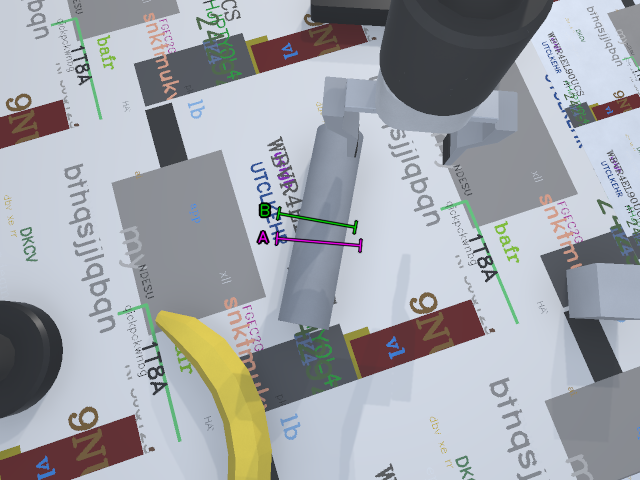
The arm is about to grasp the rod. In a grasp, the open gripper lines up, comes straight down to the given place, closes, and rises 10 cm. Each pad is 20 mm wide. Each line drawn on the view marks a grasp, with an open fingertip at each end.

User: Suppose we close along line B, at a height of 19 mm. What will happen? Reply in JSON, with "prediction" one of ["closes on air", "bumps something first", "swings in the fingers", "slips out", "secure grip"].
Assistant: {"prediction": "secure grip"}
